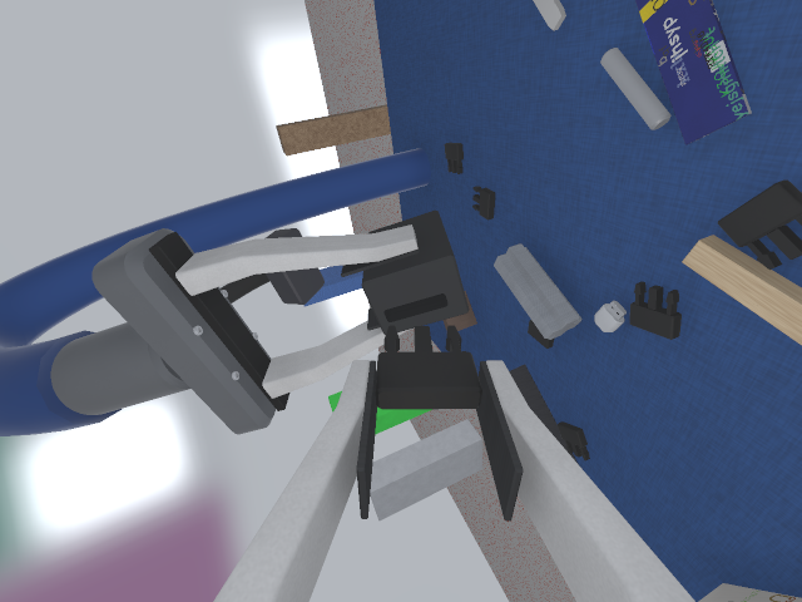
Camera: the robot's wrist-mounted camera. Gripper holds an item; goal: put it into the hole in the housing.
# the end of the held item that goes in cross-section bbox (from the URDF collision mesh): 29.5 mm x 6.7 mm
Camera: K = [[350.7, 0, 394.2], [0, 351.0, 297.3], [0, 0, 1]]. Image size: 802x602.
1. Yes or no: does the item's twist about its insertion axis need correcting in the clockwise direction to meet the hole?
No

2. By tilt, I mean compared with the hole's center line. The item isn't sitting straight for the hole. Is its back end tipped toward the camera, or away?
Toward

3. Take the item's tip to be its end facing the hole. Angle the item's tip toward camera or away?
toward

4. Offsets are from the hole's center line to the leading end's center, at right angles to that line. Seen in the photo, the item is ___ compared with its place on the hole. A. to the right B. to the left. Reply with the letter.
A

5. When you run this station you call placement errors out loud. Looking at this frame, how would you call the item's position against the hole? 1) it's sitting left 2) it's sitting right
2

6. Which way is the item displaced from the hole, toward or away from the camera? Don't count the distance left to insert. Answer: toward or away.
toward

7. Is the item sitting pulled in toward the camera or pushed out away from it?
Pulled in toward the camera, 8 mm.
